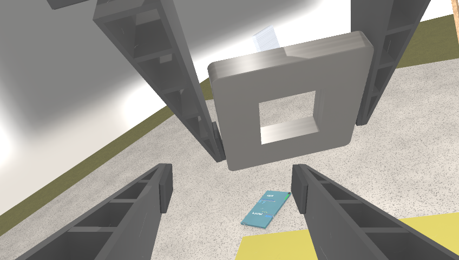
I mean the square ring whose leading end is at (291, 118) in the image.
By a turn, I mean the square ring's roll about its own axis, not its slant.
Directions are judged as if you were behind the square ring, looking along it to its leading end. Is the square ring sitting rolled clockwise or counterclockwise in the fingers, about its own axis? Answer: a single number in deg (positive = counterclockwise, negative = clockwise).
+4
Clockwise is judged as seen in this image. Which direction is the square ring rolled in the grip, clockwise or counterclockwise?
clockwise
